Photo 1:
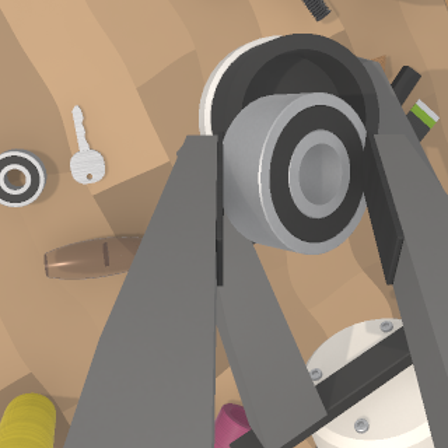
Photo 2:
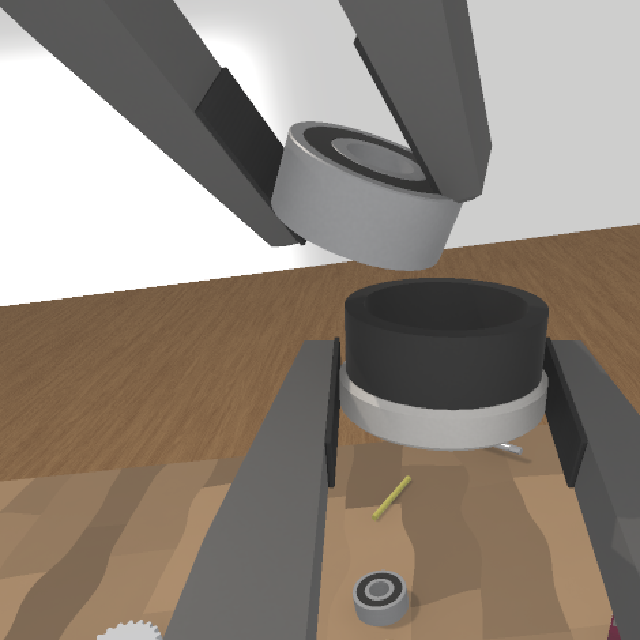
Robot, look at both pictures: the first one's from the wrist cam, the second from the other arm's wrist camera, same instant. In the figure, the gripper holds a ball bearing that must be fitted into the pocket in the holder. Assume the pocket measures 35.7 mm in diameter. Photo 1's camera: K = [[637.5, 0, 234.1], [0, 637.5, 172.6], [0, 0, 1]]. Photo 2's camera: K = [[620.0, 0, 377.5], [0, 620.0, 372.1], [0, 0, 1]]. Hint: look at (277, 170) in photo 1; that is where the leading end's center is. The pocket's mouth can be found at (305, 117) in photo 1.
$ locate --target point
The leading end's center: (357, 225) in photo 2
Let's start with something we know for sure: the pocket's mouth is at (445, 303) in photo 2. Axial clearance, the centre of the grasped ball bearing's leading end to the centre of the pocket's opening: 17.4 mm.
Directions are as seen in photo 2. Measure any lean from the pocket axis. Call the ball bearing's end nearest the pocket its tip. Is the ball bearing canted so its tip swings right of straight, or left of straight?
Left
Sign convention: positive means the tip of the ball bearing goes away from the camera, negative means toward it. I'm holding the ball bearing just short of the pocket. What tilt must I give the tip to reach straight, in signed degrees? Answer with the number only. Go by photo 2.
-10
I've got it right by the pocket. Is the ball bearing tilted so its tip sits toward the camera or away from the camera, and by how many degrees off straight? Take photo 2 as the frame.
Tip away from the camera, 10°
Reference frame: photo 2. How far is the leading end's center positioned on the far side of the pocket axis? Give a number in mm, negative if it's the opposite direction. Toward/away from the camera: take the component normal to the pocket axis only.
-5.3
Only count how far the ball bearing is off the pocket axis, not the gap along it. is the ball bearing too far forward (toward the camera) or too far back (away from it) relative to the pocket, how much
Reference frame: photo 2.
too far forward, 5.3 mm
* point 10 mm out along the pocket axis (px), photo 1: (321, 116)
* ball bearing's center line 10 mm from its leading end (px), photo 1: (308, 173)
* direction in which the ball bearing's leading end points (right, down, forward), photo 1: [-0.62, -0.06, 0.78]
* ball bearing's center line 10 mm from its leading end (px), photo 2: (373, 178)
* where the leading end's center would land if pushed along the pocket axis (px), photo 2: (358, 309)
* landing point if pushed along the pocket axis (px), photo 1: (253, 166)
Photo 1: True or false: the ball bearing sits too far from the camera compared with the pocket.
False
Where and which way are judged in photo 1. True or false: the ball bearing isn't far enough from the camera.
True
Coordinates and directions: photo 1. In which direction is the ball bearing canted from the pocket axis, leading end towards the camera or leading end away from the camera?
towards
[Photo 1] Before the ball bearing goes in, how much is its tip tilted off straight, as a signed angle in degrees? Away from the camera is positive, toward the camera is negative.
-21°
